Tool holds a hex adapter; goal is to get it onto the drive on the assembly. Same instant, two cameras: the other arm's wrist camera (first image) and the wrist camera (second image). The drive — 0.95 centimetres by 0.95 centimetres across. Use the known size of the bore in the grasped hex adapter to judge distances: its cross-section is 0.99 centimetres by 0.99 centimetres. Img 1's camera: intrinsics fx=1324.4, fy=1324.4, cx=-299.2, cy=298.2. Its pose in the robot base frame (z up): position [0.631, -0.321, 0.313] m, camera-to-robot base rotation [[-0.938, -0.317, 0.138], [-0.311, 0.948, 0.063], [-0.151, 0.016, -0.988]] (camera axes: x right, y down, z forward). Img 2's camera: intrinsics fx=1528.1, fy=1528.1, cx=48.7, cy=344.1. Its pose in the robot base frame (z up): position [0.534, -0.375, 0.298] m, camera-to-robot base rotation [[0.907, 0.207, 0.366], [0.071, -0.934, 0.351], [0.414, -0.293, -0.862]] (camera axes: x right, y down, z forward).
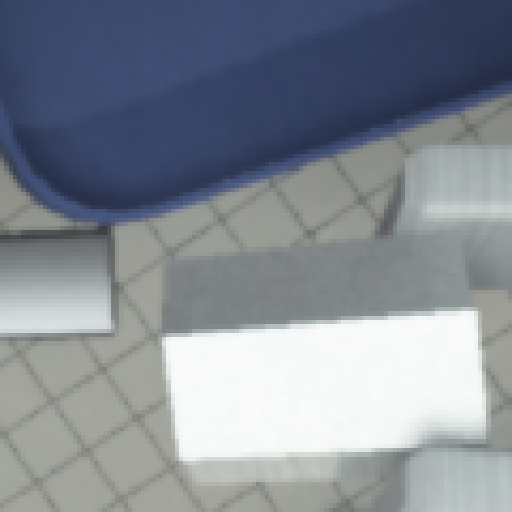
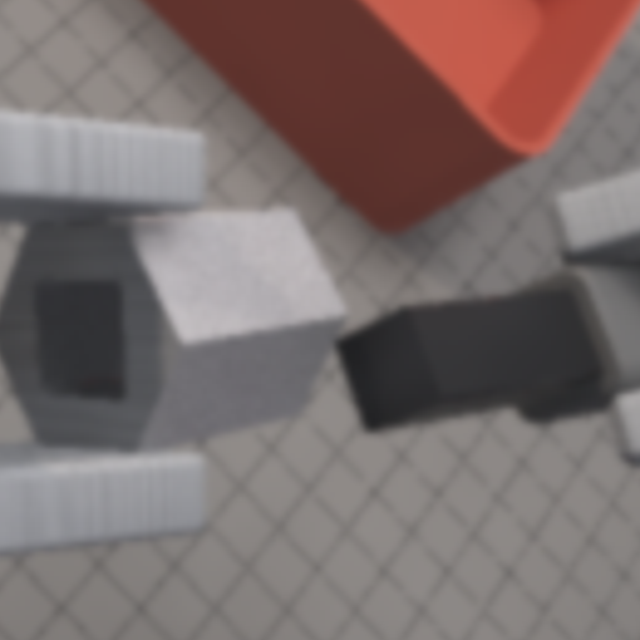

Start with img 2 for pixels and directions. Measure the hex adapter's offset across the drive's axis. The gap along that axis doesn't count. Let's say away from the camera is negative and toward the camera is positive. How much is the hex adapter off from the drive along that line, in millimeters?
-10.9 mm
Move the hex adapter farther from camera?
No
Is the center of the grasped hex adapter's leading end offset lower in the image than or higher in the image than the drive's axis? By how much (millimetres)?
6.9 mm higher
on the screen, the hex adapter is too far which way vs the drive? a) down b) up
b
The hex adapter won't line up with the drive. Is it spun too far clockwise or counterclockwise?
It's spun 24° too far clockwise.
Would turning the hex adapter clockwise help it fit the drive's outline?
No.
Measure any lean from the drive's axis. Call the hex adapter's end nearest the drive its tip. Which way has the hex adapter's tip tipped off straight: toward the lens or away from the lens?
Away from the lens, by 7°.
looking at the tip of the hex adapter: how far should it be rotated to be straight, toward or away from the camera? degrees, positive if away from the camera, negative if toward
-7°
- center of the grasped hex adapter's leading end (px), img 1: [179, 373]
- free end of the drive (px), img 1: [113, 279]
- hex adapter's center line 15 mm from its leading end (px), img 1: [355, 360]
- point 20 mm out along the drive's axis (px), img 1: [360, 269]
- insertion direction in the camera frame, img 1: [-0.94, 0.04, 0.35]
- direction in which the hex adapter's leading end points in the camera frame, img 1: [-0.89, 0.10, 0.44]
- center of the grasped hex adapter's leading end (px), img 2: [250, 311]
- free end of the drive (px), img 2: [385, 370]
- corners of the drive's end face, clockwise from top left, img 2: [331, 341], [406, 302], [443, 402], [365, 436]
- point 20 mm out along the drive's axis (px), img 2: [233, 392]
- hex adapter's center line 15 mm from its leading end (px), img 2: [148, 327]
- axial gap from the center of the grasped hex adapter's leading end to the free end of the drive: 5.2 mm
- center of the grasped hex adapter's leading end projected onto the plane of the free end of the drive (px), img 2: [287, 308]
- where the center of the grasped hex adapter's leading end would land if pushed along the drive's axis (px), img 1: [122, 374]
